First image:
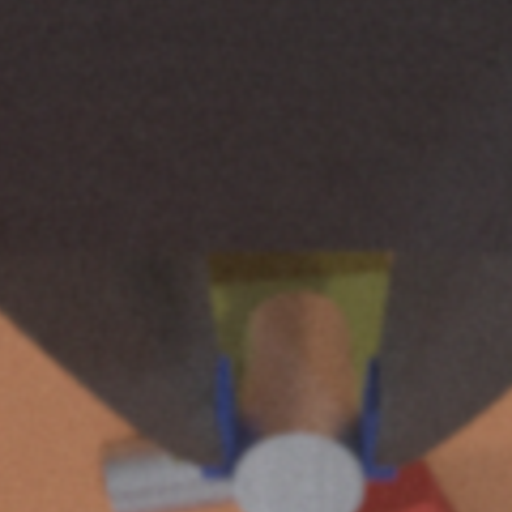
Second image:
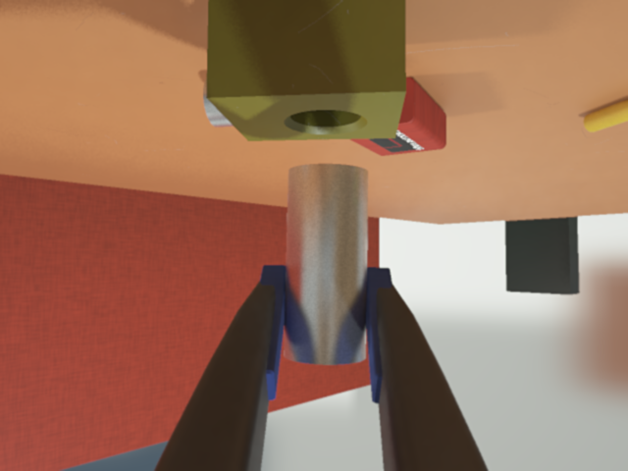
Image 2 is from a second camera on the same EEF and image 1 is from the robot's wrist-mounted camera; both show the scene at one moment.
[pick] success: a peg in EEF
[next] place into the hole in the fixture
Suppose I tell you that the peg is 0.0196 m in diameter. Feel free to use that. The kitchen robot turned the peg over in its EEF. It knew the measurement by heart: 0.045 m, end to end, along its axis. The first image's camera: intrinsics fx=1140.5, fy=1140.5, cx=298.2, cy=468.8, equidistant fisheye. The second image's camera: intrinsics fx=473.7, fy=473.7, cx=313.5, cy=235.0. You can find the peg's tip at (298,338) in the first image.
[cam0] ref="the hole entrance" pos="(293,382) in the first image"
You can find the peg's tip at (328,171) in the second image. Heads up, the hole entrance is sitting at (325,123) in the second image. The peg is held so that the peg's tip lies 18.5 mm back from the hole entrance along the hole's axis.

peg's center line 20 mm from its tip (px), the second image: (326,253)
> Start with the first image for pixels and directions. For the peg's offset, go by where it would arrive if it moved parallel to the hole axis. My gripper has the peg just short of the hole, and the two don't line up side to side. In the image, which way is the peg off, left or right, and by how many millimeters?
Right, 1.2 mm
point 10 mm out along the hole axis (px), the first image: (294,409)
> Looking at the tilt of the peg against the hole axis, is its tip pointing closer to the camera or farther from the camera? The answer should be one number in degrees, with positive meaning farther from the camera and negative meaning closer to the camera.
0
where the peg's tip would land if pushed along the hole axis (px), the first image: (297,292)
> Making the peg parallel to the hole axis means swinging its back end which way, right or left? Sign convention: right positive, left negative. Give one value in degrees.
1
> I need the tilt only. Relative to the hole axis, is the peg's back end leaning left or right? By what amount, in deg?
1° left
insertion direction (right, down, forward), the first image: [-0.02, -0.59, 0.80]
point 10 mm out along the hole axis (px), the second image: (325,157)
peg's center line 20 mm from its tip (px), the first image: (298,397)
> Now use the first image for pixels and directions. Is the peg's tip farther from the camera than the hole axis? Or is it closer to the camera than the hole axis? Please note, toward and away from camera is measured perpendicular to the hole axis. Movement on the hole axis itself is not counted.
closer
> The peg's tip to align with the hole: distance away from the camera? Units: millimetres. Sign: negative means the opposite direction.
21.1
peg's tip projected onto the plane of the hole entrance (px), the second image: (328,98)
